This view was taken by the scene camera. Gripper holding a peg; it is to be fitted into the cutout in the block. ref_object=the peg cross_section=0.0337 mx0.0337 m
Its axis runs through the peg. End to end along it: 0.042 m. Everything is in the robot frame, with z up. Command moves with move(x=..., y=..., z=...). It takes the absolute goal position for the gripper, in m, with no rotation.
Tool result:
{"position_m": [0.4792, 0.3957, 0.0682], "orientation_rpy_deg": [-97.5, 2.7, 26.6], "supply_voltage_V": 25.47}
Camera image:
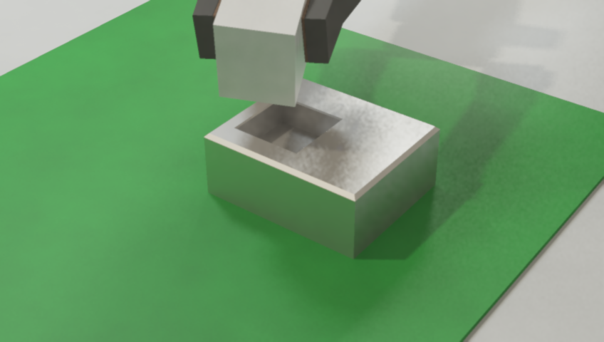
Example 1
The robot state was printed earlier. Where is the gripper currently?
[0.4792, 0.3957, 0.0682]
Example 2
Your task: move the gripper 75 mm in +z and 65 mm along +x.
move(x=0.5442, y=0.3957, z=0.1432)
